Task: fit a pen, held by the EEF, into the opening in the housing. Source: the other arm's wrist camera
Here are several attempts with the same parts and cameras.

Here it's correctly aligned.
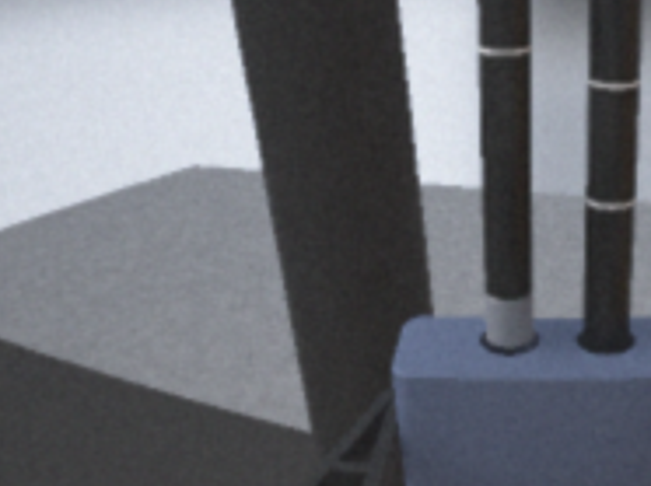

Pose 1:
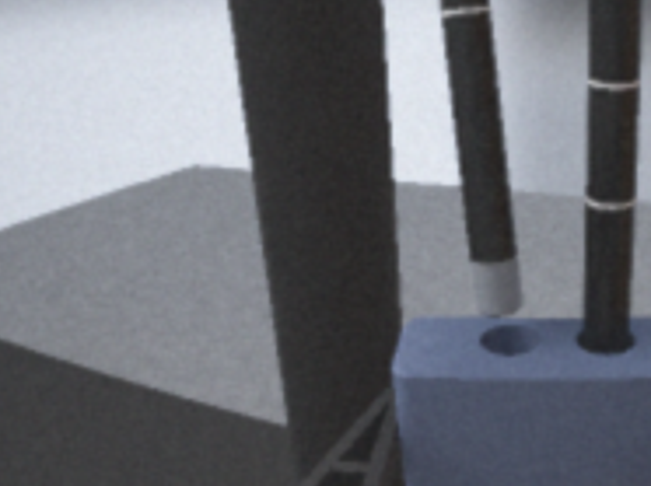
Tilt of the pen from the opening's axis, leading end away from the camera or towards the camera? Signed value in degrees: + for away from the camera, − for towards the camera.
-9

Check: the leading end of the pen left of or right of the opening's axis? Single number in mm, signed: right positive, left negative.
-1.7

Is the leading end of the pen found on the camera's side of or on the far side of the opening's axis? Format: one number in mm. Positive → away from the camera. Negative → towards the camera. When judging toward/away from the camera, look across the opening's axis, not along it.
+1.6
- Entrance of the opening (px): (509, 339)
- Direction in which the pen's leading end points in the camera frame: [0.10, 0.97, 0.24]
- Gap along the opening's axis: 5.7 mm

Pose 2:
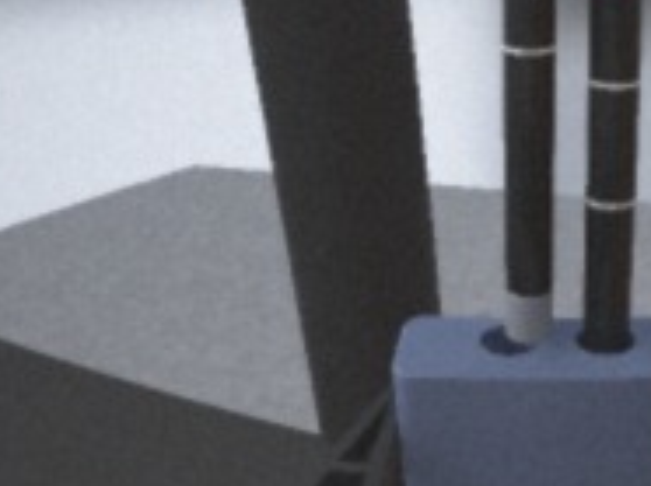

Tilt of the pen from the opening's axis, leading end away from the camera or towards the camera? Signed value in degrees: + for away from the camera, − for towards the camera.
+2

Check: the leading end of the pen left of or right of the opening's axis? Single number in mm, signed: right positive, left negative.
+3.8

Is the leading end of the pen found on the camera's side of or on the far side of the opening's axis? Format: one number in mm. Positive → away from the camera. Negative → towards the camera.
+1.0
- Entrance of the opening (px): (509, 339)
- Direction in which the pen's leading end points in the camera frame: [-0.01, 0.91, 0.41]
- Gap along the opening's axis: 0.4 mm

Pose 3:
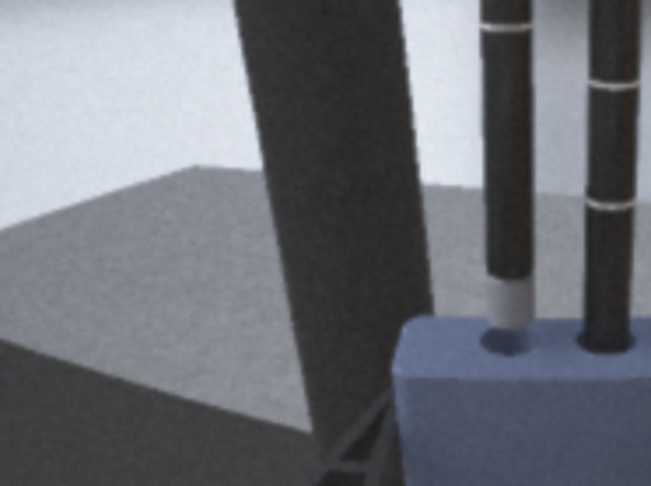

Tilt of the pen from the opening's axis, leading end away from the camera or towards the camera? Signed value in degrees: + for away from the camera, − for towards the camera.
0

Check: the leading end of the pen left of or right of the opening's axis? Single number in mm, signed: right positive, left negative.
+0.4

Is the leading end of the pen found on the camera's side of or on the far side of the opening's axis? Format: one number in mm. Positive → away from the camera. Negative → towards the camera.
+0.1
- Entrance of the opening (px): (509, 339)
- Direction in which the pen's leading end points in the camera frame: [0.00, 0.92, 0.38]
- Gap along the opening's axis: 4.2 mm

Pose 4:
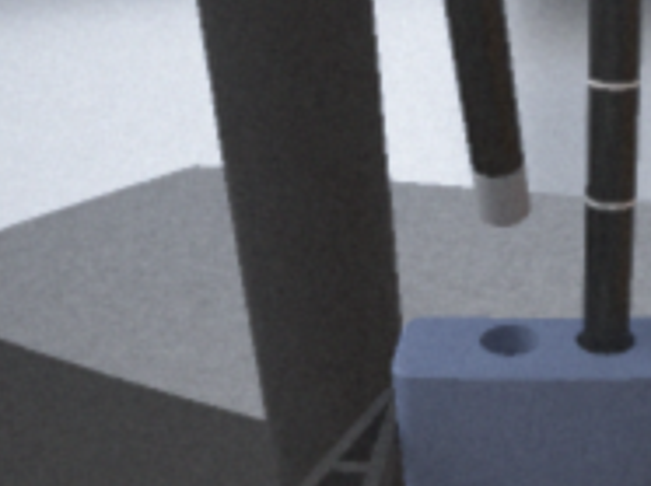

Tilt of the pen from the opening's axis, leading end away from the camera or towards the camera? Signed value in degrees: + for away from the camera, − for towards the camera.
+14

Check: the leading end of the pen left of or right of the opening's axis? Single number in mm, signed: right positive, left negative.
-0.3

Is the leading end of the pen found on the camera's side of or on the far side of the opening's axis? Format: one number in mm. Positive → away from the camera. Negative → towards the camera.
-5.3
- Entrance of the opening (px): (509, 339)
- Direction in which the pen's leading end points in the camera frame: [0.09, 0.79, 0.60]
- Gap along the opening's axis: 28.7 mm

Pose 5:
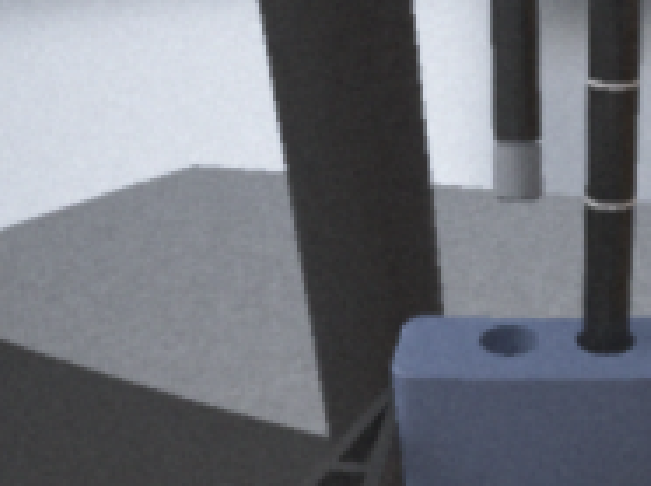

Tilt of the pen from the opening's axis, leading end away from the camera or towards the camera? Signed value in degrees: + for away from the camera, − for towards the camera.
-17

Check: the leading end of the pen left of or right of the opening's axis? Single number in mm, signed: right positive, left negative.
+2.2

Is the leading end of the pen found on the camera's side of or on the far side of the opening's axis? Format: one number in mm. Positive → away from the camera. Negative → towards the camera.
+5.2
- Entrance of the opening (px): (509, 339)
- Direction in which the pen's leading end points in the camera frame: [0.02, 0.99, 0.10]
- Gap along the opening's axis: 27.1 mm

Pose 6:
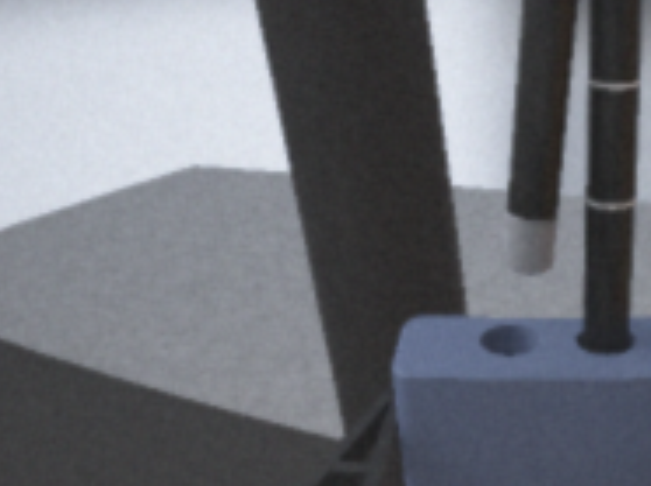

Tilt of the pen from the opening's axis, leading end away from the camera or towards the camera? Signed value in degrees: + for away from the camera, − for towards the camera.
+1

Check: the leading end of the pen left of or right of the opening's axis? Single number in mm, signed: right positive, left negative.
+3.6

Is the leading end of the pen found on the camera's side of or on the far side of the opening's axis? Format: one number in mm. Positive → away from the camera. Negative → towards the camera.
-3.6
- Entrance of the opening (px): (509, 339)
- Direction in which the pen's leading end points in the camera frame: [-0.08, 0.92, 0.39]
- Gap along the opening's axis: 17.7 mm
